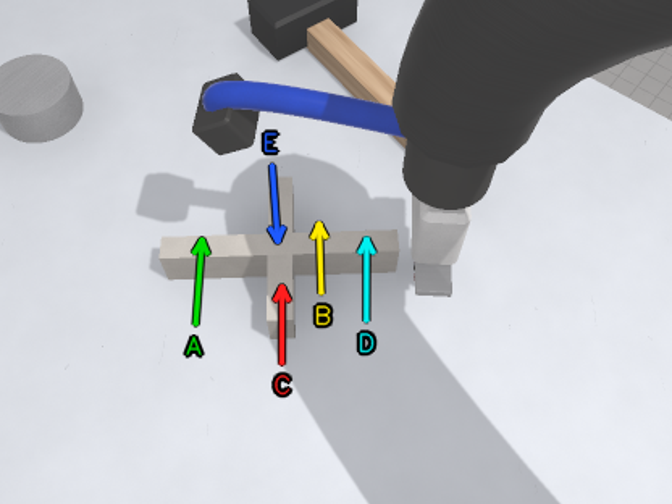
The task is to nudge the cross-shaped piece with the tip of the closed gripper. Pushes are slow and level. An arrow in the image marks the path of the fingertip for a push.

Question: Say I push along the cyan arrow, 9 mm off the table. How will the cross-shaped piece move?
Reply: It slides, and turns counterclockwise by about 20° (seen from above).
